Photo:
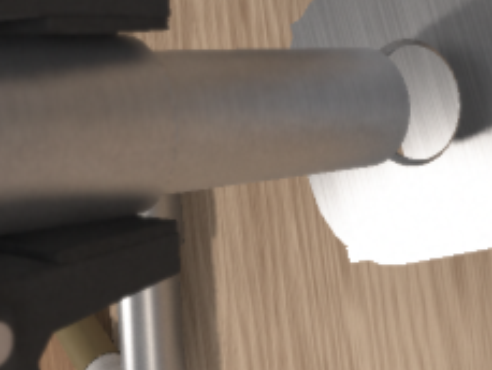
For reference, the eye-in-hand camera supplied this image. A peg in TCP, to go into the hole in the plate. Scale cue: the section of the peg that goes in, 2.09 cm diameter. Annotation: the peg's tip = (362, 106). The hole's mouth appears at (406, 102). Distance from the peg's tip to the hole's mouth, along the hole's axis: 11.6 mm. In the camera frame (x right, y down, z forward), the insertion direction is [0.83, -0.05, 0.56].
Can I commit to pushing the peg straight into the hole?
Yes. It's lined up and straight, so slide it straight in.

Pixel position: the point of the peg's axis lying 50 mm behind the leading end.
(114, 125)

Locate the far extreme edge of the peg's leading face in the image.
(320, 110)

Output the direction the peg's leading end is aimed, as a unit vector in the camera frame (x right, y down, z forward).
[0.82, -0.04, 0.57]

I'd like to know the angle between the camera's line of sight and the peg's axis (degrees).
43°

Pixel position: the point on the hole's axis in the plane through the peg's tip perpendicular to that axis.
(362, 106)

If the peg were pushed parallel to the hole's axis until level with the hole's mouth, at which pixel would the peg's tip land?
(407, 103)

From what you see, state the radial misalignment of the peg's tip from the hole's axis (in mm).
0.1 mm
